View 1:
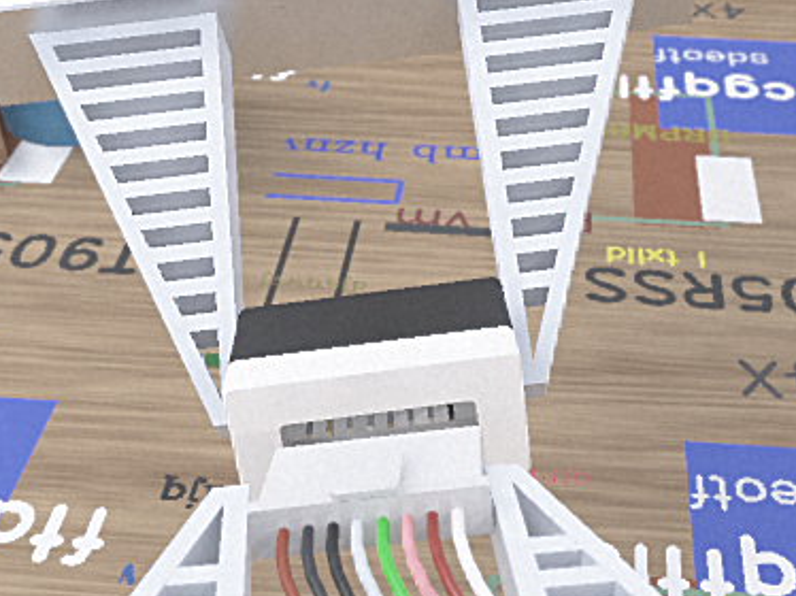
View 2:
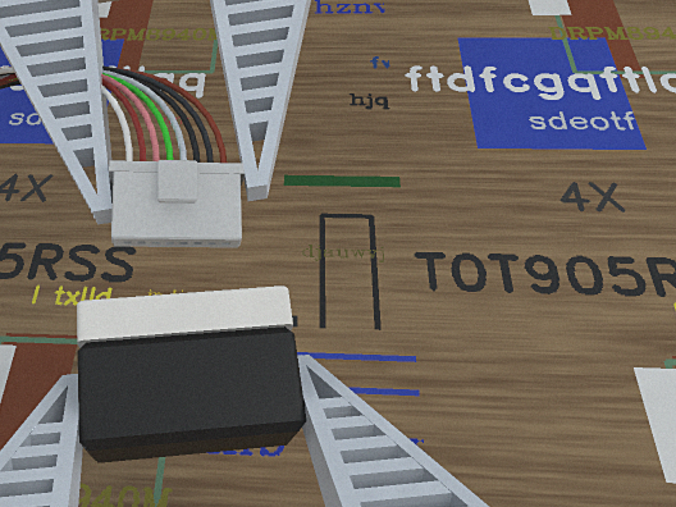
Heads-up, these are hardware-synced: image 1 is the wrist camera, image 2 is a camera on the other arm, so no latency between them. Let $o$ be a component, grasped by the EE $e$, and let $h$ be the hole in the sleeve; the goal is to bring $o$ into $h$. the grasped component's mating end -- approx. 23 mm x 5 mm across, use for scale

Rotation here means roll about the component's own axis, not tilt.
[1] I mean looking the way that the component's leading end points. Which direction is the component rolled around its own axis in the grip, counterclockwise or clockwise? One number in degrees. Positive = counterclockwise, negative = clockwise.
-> 6
